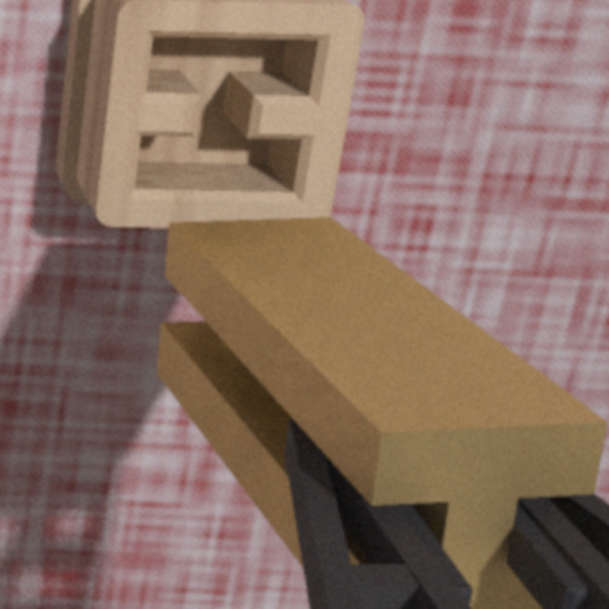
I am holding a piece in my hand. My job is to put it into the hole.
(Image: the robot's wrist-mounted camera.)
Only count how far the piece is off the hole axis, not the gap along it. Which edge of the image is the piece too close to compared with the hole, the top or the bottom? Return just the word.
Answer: bottom
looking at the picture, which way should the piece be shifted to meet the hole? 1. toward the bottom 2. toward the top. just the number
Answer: 2
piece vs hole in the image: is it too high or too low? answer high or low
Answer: low
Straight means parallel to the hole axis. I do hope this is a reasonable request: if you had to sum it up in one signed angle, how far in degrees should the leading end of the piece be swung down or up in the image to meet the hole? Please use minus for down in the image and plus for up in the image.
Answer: +4°
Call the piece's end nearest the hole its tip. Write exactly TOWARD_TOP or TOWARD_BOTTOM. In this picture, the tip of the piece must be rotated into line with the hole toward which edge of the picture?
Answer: TOWARD_TOP
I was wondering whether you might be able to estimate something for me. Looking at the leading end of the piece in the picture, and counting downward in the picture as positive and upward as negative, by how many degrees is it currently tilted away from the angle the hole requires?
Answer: +4°
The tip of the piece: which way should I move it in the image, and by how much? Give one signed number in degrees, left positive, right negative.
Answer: -5°
